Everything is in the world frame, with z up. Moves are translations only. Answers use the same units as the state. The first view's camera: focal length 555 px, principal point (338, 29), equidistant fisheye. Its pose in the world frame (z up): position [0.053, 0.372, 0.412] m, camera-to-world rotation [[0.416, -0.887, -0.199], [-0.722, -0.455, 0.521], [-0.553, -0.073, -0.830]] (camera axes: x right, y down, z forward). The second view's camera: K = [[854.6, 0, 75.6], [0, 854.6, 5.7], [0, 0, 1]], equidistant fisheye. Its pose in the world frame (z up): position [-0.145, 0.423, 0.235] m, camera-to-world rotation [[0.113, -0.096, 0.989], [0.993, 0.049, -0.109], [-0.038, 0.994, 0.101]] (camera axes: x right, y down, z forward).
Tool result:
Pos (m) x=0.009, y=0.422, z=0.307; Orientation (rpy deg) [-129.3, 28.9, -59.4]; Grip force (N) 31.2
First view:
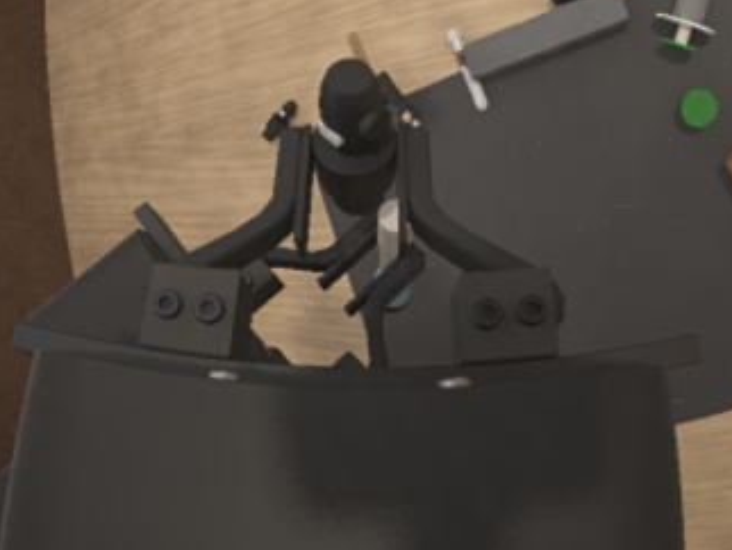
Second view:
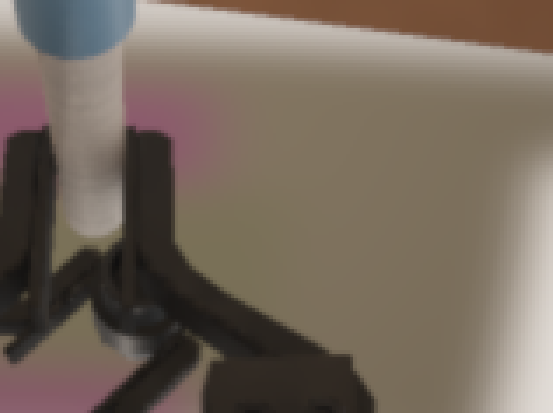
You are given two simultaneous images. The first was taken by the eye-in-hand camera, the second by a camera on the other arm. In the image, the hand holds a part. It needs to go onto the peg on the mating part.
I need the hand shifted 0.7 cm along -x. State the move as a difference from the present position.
x=-0.007, y=0.000, z=0.000
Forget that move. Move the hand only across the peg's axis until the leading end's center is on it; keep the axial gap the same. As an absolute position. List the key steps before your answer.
Now at x=0.009, y=0.422, z=0.307
Move by x=0.004, y=-0.008, z=-0.004
x: 0.009 + 0.004 = 0.013
y: 0.422 - 0.008 = 0.414
z: 0.307 - 0.004 = 0.303
So: x=0.013, y=0.414, z=0.303
